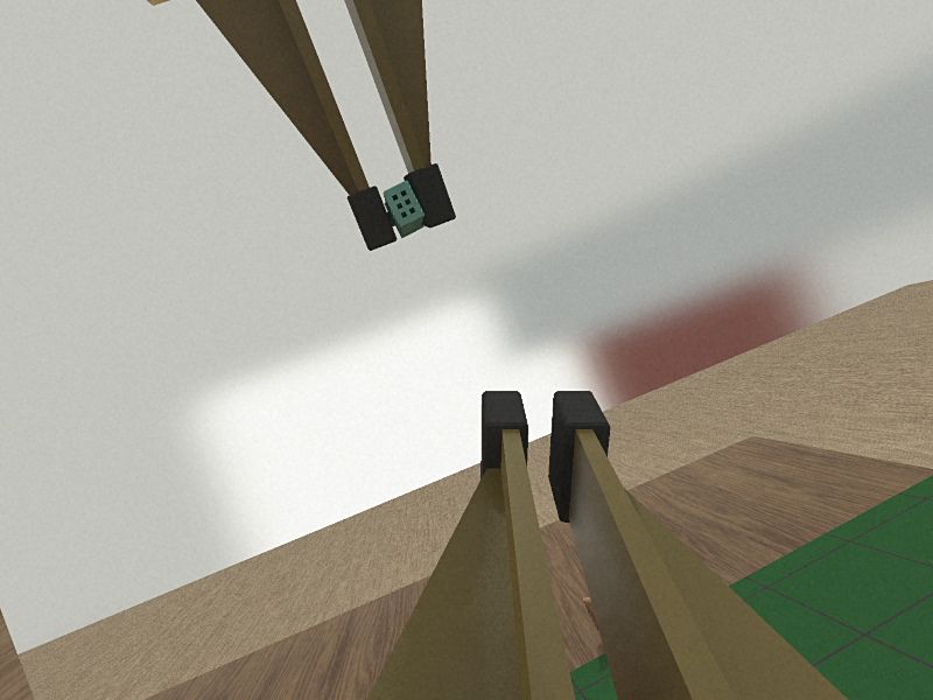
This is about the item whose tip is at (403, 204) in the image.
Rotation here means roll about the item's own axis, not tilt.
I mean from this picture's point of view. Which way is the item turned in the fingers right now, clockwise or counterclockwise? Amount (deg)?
counterclockwise, 5.9°
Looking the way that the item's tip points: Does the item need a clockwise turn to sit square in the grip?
no
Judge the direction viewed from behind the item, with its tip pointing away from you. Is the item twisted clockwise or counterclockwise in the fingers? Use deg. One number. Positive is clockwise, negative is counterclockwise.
5.9
